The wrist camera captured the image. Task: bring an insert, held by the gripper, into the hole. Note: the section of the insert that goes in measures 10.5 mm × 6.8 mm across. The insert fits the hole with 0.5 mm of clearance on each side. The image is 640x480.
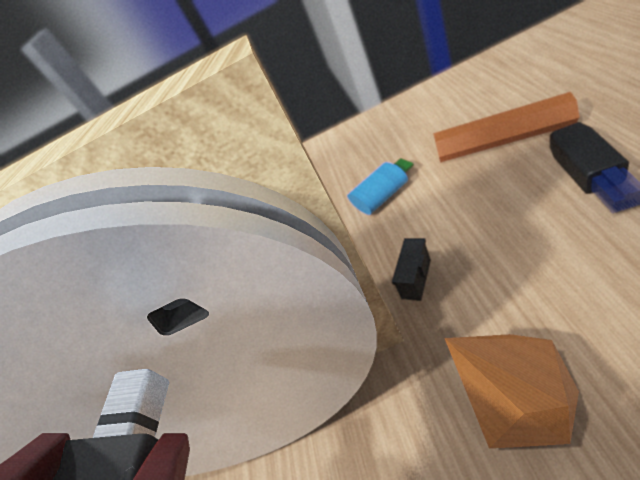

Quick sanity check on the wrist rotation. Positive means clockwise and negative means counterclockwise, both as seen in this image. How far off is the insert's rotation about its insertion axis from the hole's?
8°
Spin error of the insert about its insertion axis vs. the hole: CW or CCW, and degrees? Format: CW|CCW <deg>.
CW 8
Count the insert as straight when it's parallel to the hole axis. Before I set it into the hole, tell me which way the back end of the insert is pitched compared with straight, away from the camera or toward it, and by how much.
Away from the camera by 10°
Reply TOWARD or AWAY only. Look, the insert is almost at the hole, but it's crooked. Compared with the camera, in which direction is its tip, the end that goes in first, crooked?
TOWARD
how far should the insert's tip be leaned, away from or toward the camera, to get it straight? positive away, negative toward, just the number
+10°
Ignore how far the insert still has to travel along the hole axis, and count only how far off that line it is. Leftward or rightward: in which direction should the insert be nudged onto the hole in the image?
Rightward
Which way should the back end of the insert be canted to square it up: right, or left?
It should be canted right.
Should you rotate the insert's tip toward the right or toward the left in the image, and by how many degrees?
Toward the left, 11°
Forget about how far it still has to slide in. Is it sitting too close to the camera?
No
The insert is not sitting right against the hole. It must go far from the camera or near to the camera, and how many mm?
Near to the camera, by 8 mm.
